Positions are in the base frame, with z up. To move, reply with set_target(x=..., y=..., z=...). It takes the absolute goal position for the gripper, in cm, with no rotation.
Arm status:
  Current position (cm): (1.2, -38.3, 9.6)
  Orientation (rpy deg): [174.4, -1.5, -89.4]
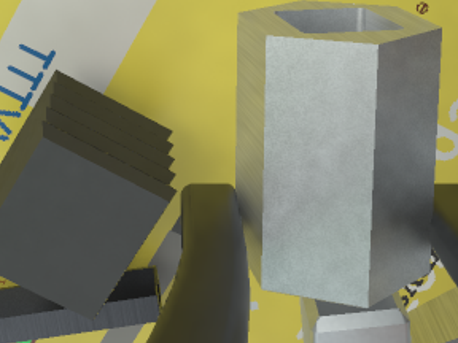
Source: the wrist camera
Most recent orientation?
[174.4, -1.5, -89.4]
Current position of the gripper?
(1.2, -38.3, 9.6)
